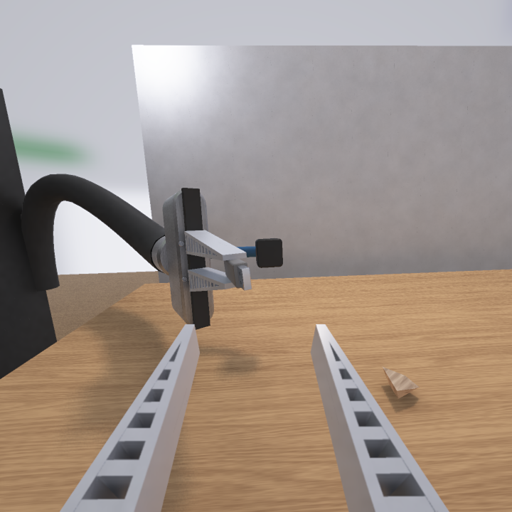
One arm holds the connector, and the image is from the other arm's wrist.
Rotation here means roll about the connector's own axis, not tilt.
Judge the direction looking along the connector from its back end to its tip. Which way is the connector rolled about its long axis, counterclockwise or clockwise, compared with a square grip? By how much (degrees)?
clockwise, 4.1 degrees
